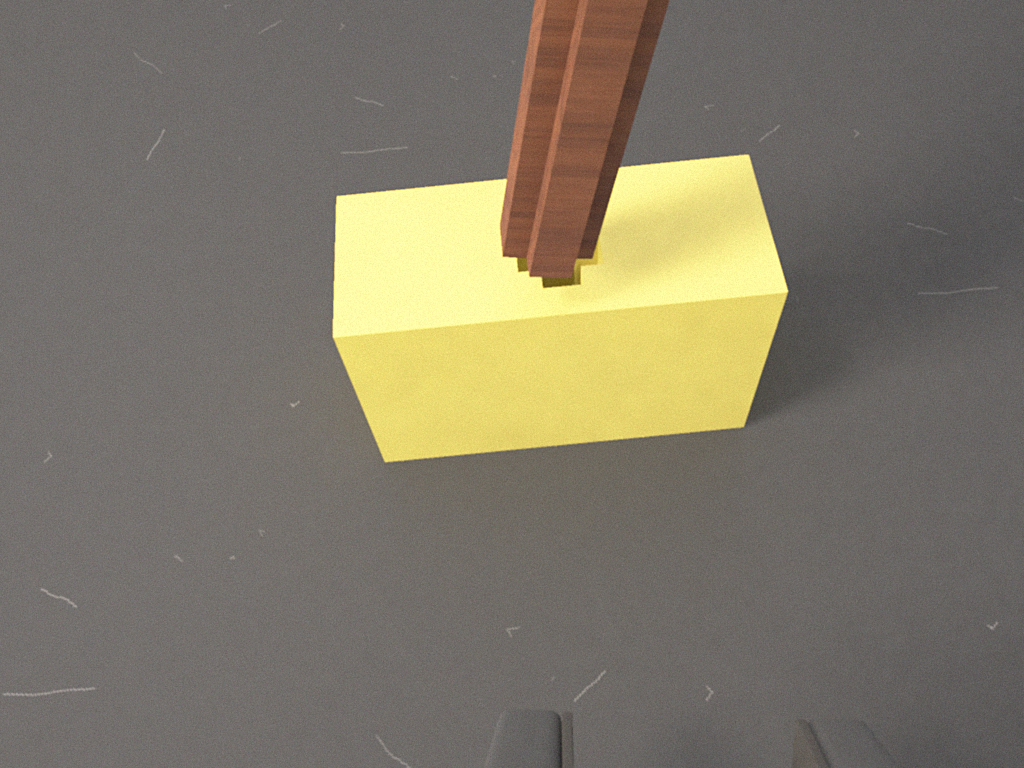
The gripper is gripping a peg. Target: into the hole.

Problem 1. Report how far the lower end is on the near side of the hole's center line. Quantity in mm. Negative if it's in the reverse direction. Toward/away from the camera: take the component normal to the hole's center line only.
+7.0
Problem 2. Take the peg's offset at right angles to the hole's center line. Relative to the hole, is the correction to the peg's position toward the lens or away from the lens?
Away from the lens
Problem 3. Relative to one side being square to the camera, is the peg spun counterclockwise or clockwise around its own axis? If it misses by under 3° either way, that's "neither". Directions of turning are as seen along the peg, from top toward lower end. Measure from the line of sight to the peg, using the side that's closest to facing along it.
counterclockwise
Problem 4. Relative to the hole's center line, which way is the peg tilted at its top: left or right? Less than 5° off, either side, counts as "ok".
right
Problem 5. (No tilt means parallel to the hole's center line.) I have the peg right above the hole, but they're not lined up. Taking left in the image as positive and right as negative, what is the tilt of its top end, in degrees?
-10.4°
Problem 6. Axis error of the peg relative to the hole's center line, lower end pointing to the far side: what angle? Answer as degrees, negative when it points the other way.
-1.6
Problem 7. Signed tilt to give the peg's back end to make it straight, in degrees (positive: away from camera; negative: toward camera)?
-1.6°
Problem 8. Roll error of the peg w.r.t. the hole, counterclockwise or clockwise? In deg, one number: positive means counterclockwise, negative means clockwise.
0.0
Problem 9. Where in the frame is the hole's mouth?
(558, 252)
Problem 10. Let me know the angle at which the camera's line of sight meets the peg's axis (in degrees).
41.6°
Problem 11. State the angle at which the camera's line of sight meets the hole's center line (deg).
38.6°
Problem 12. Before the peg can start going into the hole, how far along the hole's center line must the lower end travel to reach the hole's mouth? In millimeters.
11.2 mm
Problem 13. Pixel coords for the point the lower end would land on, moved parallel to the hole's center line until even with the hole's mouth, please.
(546, 279)
